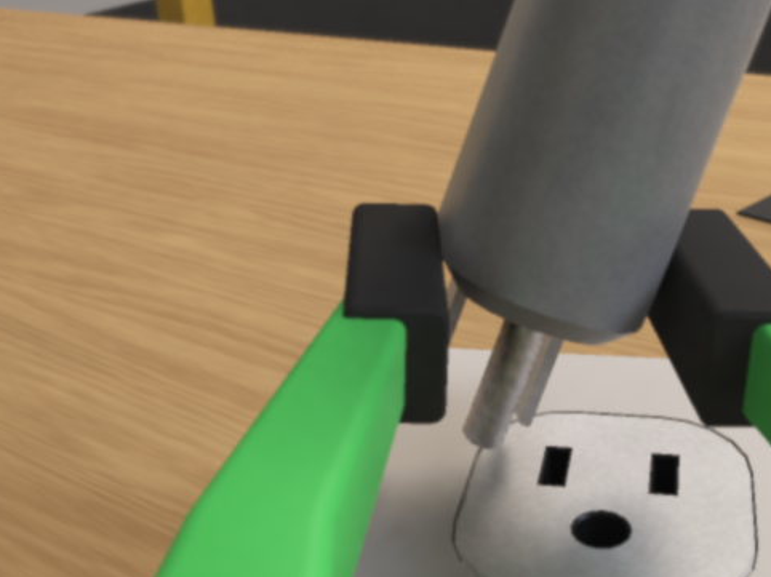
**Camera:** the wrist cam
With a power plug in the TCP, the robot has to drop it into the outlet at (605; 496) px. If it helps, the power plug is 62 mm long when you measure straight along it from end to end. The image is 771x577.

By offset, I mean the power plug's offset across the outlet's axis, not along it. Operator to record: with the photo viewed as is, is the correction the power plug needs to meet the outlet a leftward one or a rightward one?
Rightward
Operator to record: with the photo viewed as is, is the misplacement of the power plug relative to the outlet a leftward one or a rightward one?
Leftward
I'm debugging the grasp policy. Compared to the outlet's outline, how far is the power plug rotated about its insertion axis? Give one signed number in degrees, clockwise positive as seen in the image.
-16°
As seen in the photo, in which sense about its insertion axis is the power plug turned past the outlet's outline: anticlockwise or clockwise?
anticlockwise
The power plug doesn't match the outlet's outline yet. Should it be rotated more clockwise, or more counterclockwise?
It should be rotated more clockwise.
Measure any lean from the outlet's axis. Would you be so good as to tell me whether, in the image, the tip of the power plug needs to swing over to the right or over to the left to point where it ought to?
It needs to swing 23° over to the right.
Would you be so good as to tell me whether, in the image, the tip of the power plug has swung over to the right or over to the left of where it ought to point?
It has swung 23° over to the left.
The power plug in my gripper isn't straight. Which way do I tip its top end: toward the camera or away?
Toward the camera.
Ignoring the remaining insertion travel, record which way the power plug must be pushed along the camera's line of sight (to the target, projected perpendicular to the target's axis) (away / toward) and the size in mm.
Toward, 5.8 mm
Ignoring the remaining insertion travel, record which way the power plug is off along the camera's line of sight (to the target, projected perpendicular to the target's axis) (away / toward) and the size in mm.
Away, 5.8 mm
